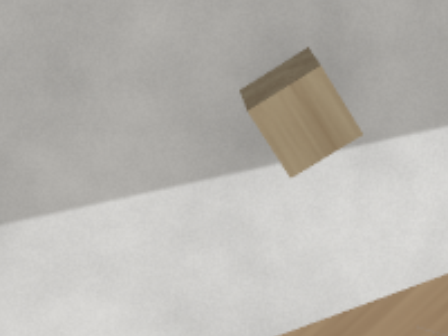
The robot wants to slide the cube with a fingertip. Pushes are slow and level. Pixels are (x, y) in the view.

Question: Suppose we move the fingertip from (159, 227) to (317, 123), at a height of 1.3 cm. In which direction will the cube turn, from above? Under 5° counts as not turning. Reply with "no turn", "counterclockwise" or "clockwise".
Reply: counterclockwise
